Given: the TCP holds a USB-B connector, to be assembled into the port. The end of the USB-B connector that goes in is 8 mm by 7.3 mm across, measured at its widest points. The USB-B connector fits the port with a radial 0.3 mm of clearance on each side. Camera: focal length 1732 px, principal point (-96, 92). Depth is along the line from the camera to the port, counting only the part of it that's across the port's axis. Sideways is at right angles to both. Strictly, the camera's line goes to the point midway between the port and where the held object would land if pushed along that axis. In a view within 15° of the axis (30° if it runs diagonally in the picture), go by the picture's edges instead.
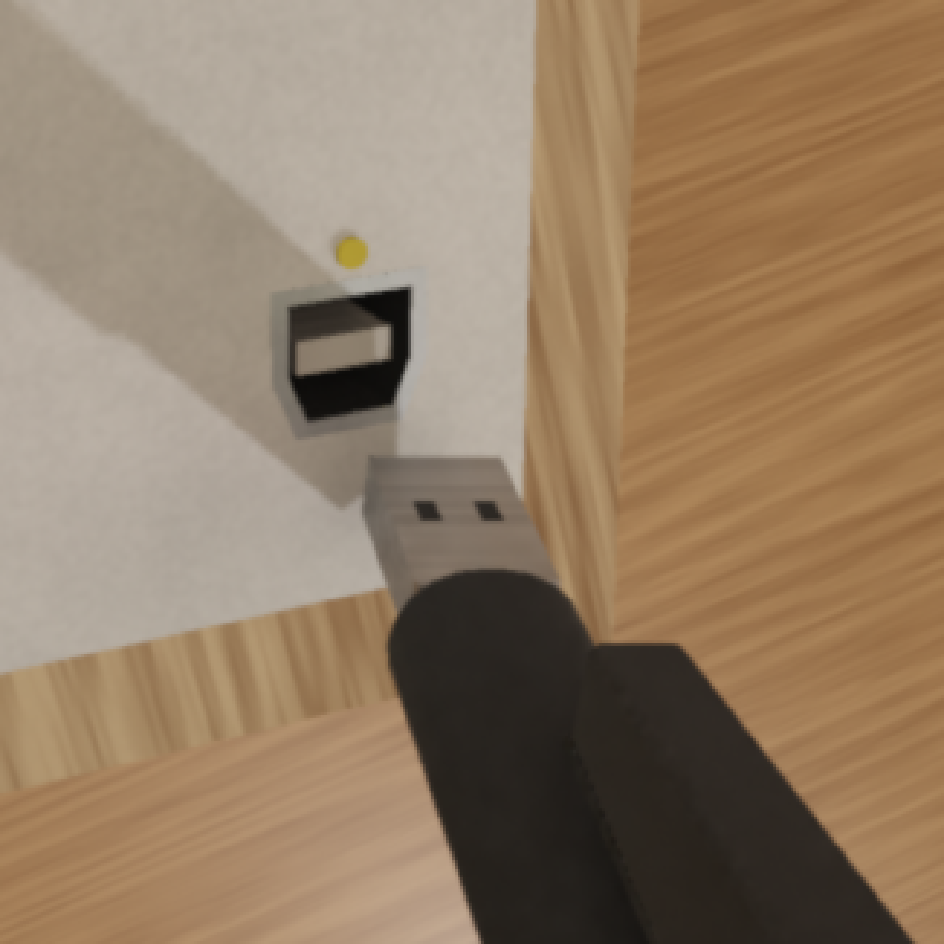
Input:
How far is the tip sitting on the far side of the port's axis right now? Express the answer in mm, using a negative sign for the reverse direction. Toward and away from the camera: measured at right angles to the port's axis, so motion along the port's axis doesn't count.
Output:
9

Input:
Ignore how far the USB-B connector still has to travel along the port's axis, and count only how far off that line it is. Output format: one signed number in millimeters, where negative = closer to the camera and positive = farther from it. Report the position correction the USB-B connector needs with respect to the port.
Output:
-9

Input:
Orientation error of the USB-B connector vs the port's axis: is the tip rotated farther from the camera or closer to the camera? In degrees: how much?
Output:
farther, 7 deg

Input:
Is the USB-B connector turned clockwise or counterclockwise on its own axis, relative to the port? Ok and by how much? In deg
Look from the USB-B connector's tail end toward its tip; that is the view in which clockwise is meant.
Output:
clockwise, 1 deg

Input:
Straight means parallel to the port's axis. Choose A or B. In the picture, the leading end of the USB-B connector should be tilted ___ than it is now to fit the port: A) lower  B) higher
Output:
A

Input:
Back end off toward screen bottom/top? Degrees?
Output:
Toward screen bottom, 19°

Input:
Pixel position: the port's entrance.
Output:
(349, 355)

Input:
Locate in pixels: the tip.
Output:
(426, 501)

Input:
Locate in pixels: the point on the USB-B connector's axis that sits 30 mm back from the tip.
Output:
(591, 905)

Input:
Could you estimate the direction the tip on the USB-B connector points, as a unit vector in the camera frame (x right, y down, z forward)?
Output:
[0.02, -0.41, 0.91]

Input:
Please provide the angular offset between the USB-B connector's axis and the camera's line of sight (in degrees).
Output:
40 deg

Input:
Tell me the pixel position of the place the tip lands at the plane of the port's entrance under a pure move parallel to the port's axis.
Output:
(401, 481)
